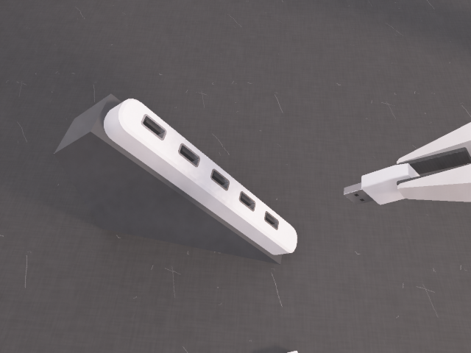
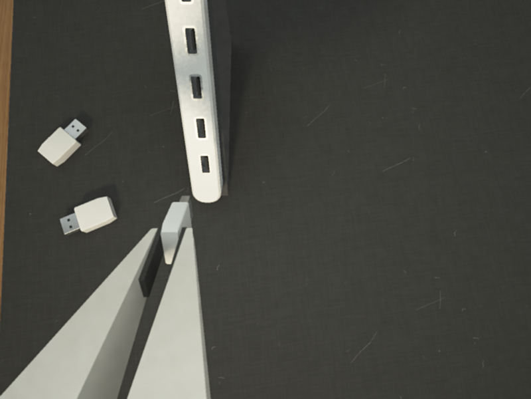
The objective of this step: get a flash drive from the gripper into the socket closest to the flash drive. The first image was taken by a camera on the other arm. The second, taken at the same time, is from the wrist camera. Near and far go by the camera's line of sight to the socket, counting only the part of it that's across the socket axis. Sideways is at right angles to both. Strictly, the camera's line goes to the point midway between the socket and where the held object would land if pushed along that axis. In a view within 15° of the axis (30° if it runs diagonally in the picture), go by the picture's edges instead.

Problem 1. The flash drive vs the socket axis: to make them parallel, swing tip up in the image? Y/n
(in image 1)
Yes
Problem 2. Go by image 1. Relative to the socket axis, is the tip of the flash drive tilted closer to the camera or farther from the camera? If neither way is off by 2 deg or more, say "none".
Farther
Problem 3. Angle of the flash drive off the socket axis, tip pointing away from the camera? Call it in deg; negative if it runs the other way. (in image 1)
4
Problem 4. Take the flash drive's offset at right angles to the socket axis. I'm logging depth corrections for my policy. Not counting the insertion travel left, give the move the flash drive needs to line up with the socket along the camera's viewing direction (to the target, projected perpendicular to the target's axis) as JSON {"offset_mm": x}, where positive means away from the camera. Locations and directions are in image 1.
{"offset_mm": 6.3}
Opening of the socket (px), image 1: [271, 220]
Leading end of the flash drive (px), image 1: [349, 196]
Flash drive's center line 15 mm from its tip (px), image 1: [375, 189]
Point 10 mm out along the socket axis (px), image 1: [284, 218]
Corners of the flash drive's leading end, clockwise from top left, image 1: [343, 187], [356, 198], [356, 205], [343, 194]
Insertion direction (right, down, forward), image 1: [-0.74, 0.23, 0.63]
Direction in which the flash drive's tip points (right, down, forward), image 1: [-0.68, 0.29, 0.68]
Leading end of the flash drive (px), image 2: [187, 206]
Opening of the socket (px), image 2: [205, 164]
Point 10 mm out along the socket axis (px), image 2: [202, 172]
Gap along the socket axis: 57.7 mm
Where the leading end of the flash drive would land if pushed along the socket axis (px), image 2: [203, 153]
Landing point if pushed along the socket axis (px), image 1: [264, 215]
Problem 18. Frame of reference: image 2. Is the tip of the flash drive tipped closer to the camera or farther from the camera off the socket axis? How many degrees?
5 deg farther
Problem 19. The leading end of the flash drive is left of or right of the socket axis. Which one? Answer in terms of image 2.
Left
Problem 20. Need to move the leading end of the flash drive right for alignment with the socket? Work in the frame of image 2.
Yes
